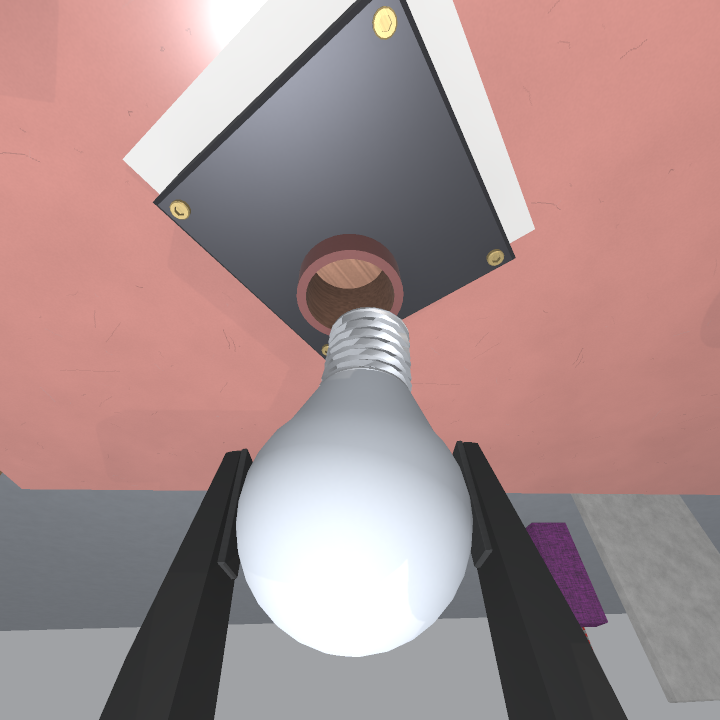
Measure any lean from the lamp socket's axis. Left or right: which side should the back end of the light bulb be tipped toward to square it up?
Right
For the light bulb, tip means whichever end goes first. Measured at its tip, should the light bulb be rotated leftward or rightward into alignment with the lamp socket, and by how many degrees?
Leftward, 7°
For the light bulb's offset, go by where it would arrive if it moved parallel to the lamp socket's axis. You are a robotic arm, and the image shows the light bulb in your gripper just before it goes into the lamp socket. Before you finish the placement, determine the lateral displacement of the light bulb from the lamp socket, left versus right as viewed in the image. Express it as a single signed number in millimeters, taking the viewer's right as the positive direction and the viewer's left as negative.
+5.4 mm
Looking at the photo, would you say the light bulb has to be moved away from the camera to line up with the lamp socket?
No
